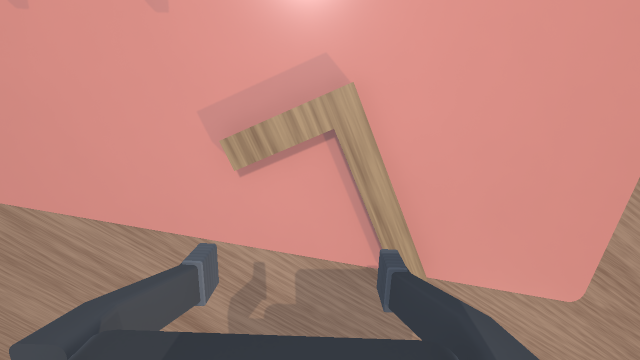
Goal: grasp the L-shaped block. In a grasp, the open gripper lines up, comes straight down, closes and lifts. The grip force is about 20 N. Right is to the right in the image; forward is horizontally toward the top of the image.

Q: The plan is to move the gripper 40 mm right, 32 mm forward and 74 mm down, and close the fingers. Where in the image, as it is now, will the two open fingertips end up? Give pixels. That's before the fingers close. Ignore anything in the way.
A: (313, 163) and (419, 166)

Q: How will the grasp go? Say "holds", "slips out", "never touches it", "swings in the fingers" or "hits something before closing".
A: holds
